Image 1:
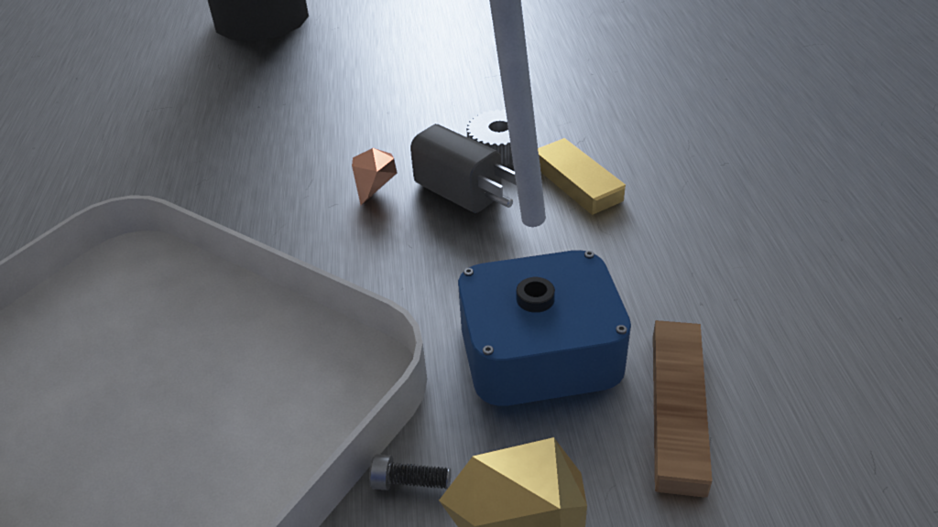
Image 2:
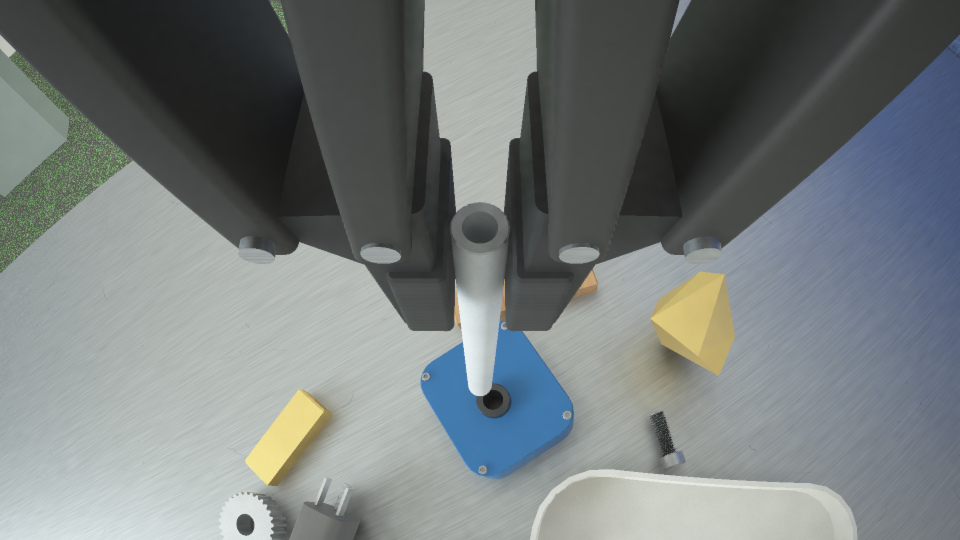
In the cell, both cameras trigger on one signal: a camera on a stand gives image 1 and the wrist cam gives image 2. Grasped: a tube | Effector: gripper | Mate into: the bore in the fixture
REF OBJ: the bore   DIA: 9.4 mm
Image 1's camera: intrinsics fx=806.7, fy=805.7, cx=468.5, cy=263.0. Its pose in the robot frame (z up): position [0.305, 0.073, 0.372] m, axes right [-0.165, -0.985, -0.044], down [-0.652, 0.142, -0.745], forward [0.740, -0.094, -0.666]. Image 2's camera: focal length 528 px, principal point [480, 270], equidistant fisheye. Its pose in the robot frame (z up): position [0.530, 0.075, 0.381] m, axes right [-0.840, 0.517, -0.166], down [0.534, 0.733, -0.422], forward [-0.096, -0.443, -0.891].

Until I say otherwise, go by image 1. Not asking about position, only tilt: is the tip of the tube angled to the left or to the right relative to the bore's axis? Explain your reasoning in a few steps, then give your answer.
Tip at [533, 218]
50 mm back along its center line: [520, 113]
If it were straight, that would be at [535, 100]
The difference has a component of 14.8 px to the left
At about 3.05 px/mm, that's 14.8 / 3.05 = 4.9 mm
Its back end leans asin(4.9 / 50) = 6° that way, so its tip points to the right
Final answer: right
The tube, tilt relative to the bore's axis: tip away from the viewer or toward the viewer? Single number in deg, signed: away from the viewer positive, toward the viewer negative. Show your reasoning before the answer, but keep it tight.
If it were straight, the tube would be seen about 51° from end-on
It's seen about 43° from end-on
Its back end leans 51 - 43 = 8° toward the viewer, so its tip points away from the viewer
Final answer: 8
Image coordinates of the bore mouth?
[535, 289]
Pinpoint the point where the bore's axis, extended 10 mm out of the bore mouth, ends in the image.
[535, 270]
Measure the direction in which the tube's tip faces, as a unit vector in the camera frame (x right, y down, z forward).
[0.15, 0.64, 0.75]
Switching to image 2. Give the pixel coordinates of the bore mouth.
[492, 399]
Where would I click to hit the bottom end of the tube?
[480, 384]
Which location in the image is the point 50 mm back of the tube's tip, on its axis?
[480, 354]
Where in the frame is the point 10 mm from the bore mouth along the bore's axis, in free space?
[489, 395]
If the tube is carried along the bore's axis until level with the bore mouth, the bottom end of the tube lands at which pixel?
[493, 402]
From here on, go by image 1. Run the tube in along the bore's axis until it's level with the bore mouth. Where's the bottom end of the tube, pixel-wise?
[532, 288]
